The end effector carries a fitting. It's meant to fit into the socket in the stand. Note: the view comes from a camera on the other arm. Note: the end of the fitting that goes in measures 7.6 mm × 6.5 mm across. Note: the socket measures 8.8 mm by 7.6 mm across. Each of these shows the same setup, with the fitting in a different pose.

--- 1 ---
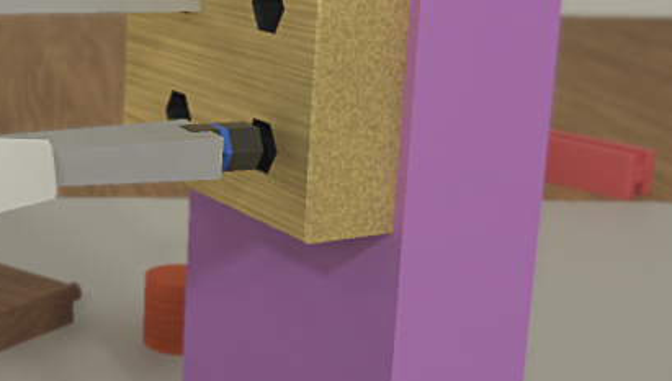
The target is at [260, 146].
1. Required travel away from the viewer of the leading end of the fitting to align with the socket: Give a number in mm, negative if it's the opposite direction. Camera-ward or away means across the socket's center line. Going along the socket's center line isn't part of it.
+0.3
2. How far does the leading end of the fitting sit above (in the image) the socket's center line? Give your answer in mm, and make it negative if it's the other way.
+0.2
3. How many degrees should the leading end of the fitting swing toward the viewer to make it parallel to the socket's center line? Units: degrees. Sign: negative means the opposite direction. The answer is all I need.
-2.1

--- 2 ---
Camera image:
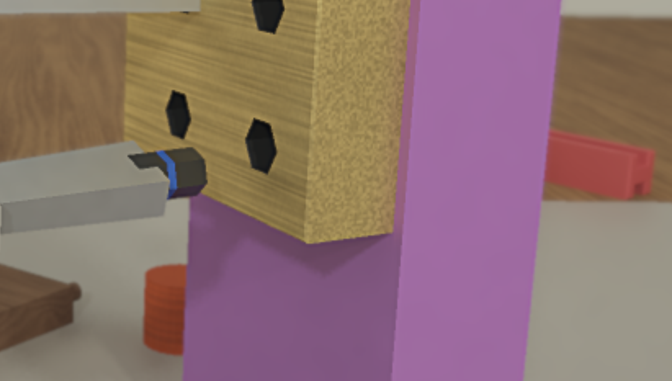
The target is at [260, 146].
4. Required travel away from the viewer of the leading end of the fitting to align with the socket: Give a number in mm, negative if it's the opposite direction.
-6.6
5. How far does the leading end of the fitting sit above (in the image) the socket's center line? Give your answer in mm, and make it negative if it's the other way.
-2.8
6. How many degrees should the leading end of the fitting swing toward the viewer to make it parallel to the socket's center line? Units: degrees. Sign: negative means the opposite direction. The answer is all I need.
-0.4

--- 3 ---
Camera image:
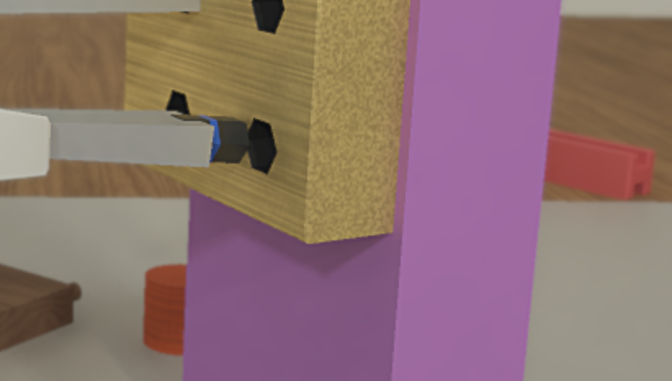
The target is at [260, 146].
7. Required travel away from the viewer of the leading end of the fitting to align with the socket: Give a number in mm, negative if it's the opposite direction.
-5.7
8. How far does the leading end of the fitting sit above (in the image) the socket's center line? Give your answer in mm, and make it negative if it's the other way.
+1.2
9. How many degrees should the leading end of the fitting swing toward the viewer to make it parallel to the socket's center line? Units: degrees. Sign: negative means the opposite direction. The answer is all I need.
+1.3

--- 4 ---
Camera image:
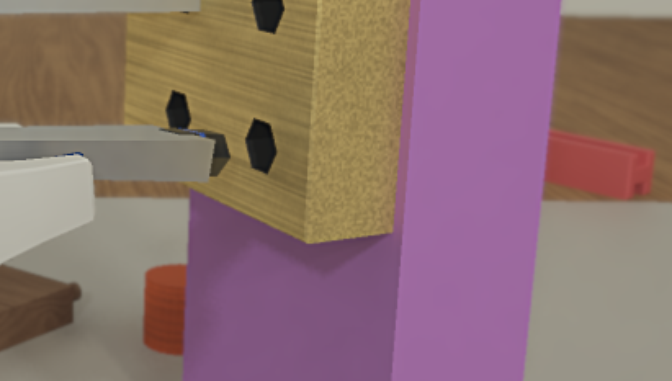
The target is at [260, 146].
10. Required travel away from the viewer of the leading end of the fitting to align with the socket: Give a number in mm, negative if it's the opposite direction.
-4.8
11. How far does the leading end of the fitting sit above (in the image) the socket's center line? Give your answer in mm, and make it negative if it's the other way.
-0.4
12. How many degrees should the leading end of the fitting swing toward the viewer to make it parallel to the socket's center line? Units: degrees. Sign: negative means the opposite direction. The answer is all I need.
+23.9

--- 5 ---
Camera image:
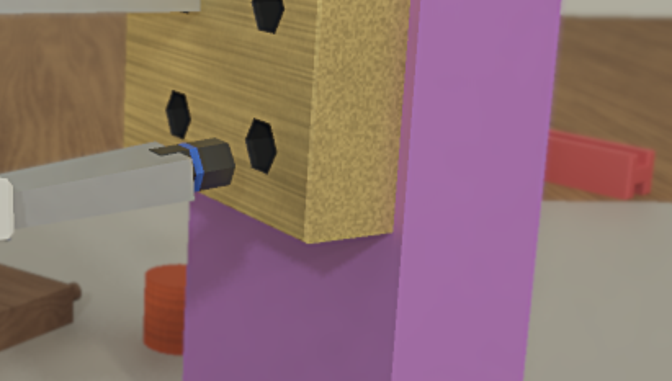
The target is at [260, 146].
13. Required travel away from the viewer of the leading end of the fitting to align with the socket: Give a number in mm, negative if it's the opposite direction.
-0.6
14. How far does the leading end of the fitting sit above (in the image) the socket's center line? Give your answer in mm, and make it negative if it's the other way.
-1.7
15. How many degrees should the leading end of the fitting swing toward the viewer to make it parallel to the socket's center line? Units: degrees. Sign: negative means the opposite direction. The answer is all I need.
-4.1

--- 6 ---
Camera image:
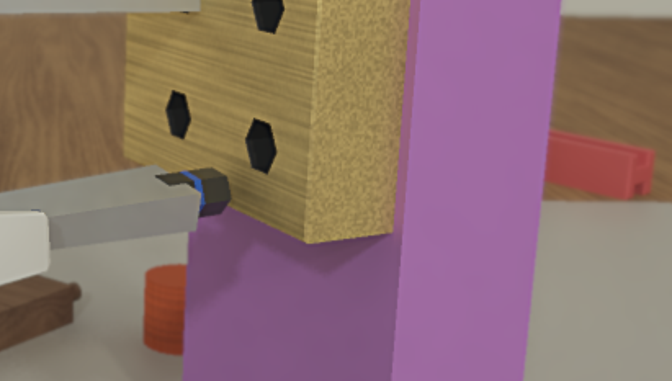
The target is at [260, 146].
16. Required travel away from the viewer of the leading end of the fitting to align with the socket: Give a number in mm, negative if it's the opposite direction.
-10.6
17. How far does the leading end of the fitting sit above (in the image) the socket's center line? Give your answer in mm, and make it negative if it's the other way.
-6.1
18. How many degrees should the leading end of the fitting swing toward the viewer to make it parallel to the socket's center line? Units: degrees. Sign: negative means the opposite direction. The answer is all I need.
+6.7

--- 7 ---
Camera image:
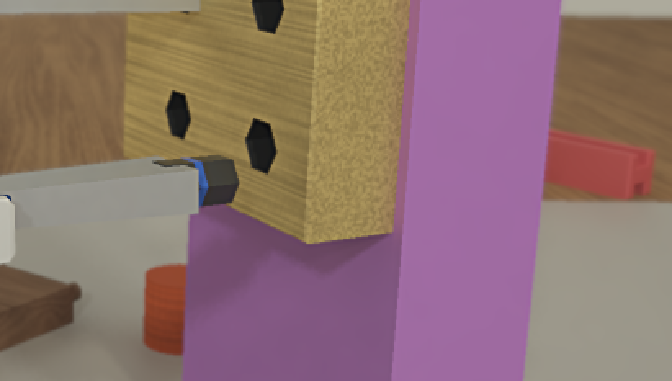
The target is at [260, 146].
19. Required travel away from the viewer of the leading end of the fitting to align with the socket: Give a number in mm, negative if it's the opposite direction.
+3.1
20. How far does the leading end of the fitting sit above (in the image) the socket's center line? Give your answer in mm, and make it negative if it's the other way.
-4.3
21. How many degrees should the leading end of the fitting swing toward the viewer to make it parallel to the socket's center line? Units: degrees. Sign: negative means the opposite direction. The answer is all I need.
0.0

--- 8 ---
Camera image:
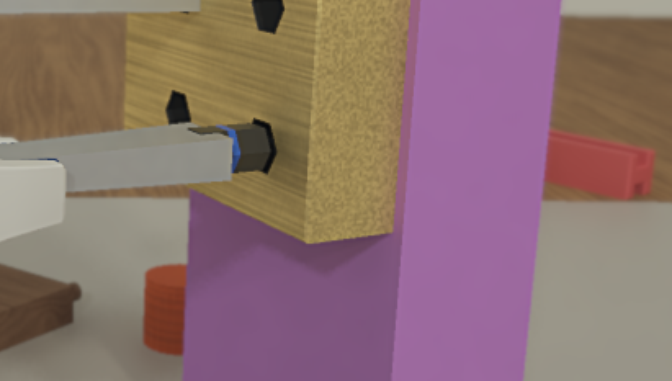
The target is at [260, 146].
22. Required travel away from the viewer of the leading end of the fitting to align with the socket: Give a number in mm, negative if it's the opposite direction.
0.0
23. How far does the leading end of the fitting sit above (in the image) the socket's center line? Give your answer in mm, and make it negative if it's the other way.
0.0
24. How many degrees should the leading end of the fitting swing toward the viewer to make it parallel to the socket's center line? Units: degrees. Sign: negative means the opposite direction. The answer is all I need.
0.0
